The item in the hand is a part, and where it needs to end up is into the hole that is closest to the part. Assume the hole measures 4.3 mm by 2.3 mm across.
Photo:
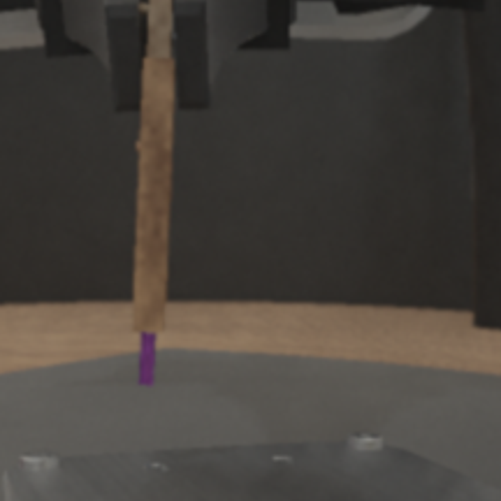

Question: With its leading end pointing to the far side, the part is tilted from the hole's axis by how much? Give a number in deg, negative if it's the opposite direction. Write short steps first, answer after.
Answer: If it were straight, the part would be seen about 83° from end-on
It's seen about 86° from end-on
Its back end leans 86 - 83 = 3° to the far side, so its leading end points to the near side
Answer: -3

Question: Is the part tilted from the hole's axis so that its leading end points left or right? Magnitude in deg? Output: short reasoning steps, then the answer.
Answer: Leading end at [146, 384]
50 mm back along its center line: [161, 14]
If it were straight, that would be at [131, 8]
The difference has a component of 29.6 px right
At about 7.88 px/mm, that's 29.6 / 7.88 = 3.8 mm
Its back end leans asin(3.8 / 50) = 4° that way, so its leading end points left
Answer: 4° left

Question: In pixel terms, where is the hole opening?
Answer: [156, 467]

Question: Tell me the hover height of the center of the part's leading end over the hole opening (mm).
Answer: 11.2

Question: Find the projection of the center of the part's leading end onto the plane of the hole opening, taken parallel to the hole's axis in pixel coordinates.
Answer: [148, 468]
